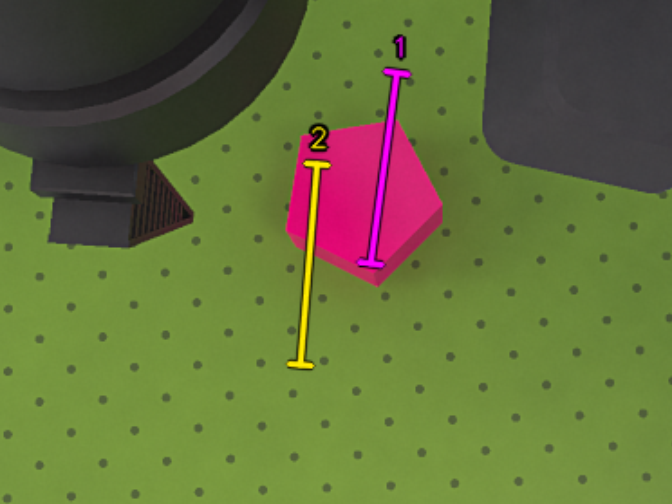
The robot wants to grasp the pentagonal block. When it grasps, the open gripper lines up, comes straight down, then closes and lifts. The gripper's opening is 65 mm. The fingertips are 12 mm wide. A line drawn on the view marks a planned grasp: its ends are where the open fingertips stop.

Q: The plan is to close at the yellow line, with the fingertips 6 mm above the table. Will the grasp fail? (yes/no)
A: yes
